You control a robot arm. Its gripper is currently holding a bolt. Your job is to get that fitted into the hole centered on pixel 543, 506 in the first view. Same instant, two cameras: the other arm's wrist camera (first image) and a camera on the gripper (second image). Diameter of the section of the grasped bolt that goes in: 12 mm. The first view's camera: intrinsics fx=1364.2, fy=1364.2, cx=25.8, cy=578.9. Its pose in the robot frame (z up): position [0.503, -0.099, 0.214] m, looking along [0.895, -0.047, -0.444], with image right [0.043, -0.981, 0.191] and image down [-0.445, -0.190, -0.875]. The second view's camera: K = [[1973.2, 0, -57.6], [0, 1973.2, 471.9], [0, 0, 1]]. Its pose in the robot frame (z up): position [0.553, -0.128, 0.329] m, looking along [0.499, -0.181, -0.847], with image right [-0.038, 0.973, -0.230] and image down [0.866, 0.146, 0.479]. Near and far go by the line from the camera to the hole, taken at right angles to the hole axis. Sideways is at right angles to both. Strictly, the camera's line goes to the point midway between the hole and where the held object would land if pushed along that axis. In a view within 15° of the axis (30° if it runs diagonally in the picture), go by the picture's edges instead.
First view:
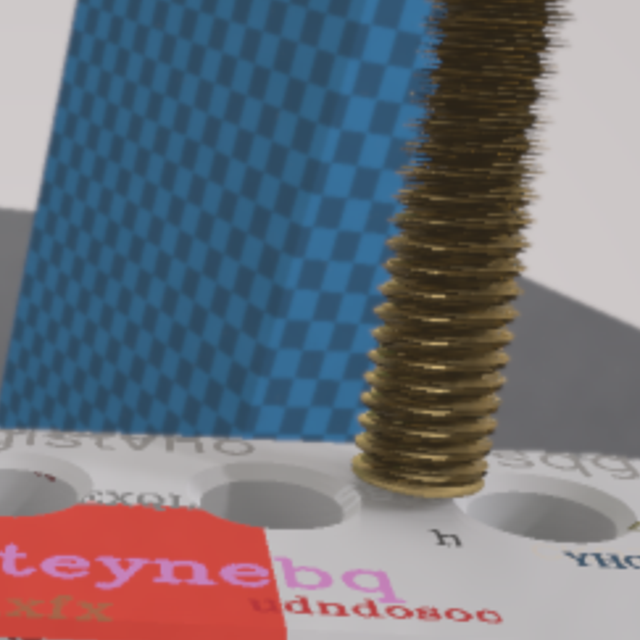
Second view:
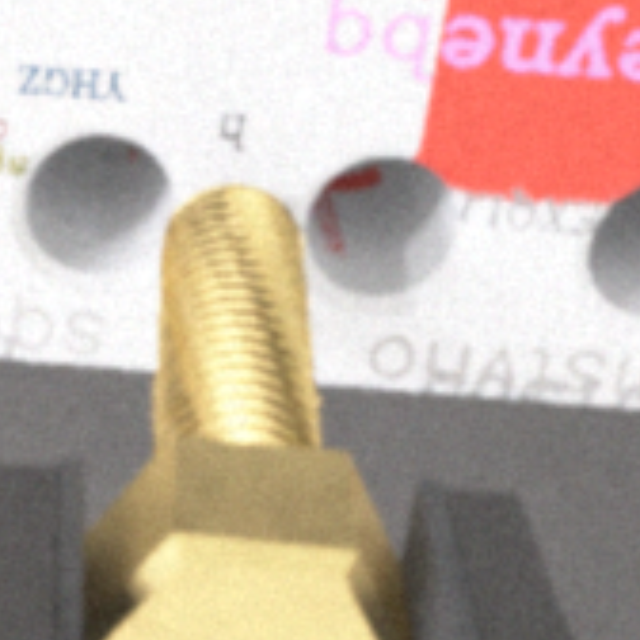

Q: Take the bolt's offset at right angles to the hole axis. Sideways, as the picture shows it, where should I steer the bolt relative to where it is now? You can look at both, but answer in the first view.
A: Further right
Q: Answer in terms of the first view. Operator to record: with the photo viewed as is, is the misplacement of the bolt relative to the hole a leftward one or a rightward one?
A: Leftward
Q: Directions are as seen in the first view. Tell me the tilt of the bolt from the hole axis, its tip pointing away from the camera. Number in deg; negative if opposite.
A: -6
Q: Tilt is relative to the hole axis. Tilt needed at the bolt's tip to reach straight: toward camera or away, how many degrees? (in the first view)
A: Away, 6°
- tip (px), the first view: [416, 479]
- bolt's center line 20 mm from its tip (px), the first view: [456, 250]
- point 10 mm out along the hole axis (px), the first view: [566, 398]
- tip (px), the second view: [230, 243]
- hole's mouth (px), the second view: [99, 211]
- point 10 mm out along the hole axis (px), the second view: [100, 259]
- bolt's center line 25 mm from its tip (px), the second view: [236, 408]
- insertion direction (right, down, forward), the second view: [0.06, -0.50, 0.87]
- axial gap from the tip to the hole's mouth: 1 mm
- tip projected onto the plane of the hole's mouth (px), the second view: [229, 236]
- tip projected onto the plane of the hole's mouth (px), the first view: [414, 494]
